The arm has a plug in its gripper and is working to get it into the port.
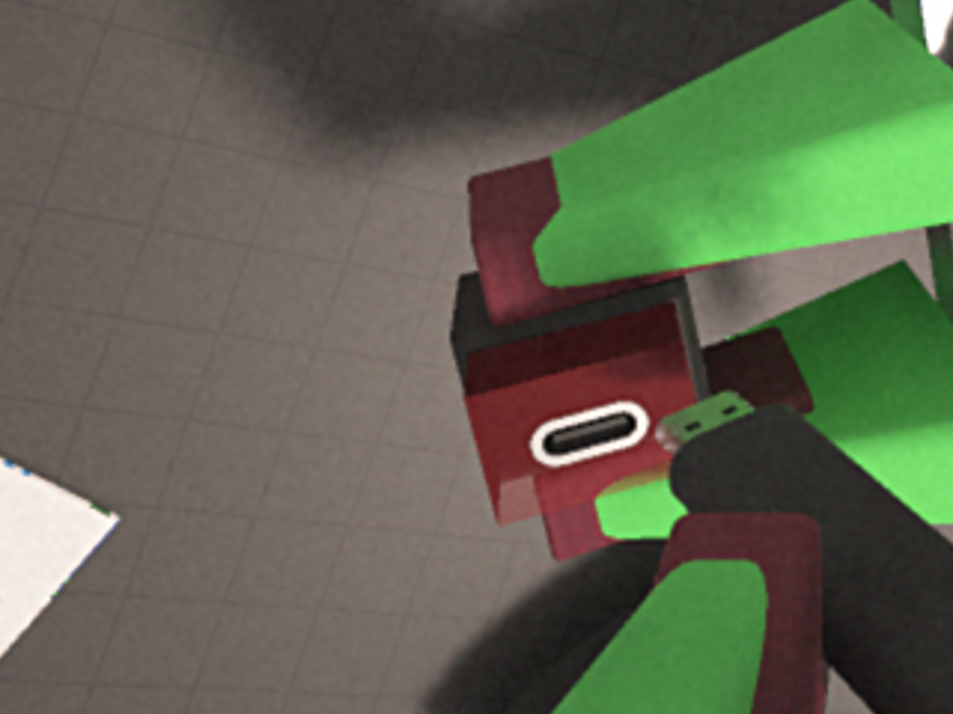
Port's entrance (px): (590,433)
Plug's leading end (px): (696,414)
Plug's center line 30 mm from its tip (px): (880,590)
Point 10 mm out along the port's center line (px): (593,497)
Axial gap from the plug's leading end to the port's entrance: 0.54 cm
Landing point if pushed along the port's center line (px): (690,383)
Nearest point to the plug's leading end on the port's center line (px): (591,467)

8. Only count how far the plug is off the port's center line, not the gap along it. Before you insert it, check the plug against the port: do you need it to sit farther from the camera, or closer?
Farther

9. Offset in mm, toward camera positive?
3.2 mm

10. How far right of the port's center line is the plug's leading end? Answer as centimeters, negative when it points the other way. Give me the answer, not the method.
+0.95

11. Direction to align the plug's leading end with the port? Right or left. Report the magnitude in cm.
Left, 0.95 cm

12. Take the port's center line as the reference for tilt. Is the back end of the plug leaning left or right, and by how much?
Right, 21°

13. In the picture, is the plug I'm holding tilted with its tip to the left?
Yes

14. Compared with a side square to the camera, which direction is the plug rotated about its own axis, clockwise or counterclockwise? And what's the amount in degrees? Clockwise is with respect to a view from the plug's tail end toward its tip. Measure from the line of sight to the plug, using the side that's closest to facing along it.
Clockwise, 32°

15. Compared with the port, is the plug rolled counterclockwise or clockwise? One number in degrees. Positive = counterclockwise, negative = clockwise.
-4

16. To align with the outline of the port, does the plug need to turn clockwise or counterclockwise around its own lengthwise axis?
Counterclockwise

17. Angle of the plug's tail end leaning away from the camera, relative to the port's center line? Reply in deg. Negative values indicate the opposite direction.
-1
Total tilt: 21°
